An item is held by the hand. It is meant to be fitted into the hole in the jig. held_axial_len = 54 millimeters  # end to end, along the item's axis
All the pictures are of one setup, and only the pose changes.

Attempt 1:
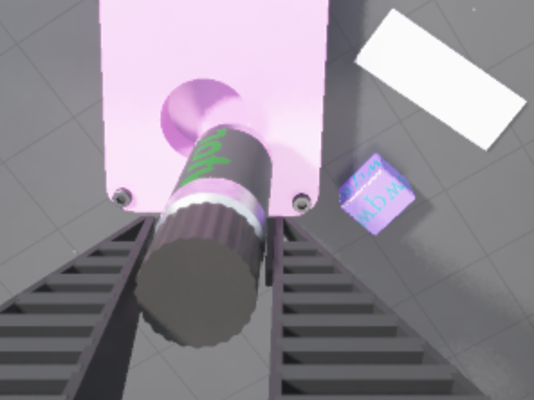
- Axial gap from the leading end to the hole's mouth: 10.3 mm

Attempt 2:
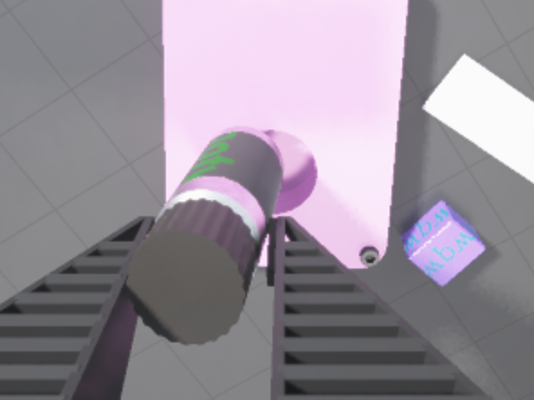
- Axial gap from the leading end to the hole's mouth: 1.8 mm

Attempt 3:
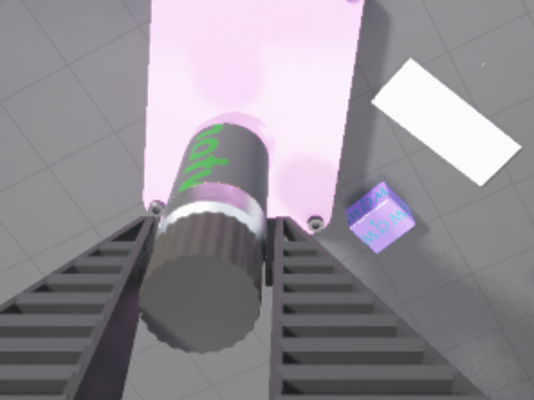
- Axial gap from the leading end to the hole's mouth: 25.3 mm

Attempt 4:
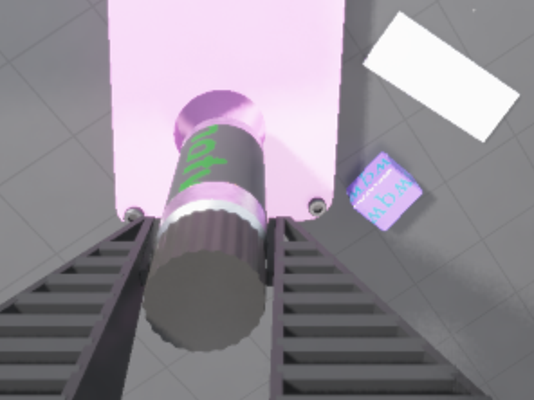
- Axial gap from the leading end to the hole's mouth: 7.3 mm

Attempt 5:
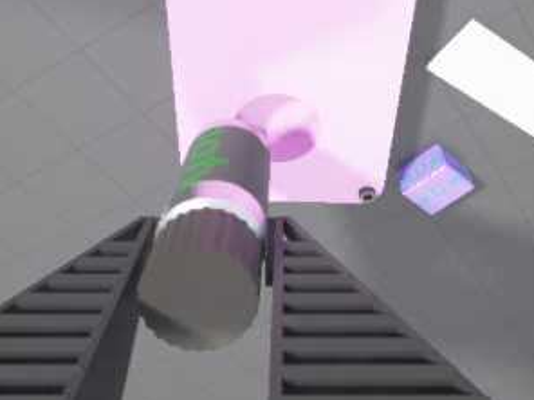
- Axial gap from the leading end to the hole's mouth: 11.9 mm

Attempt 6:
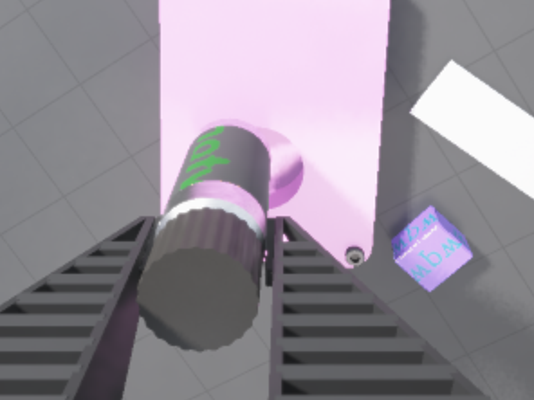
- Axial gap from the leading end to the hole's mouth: 9.1 mm

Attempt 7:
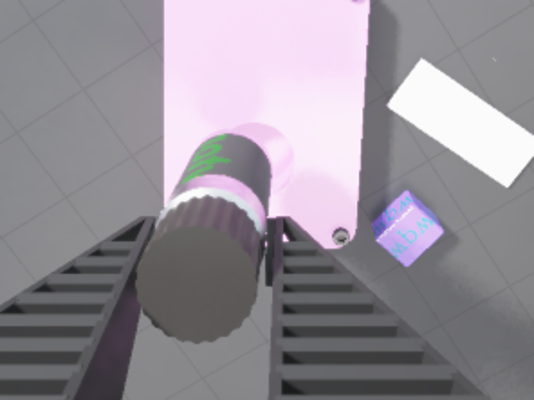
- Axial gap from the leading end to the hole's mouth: 24.4 mm

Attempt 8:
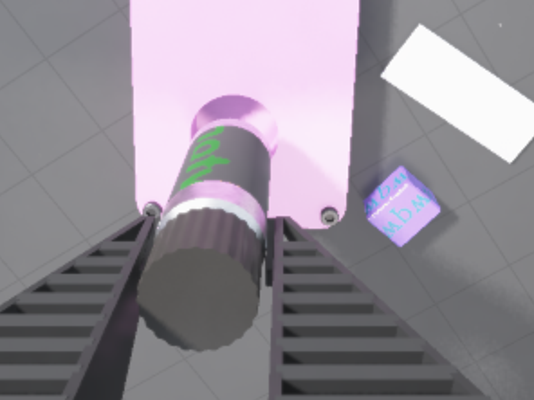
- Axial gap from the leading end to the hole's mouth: 10.8 mm
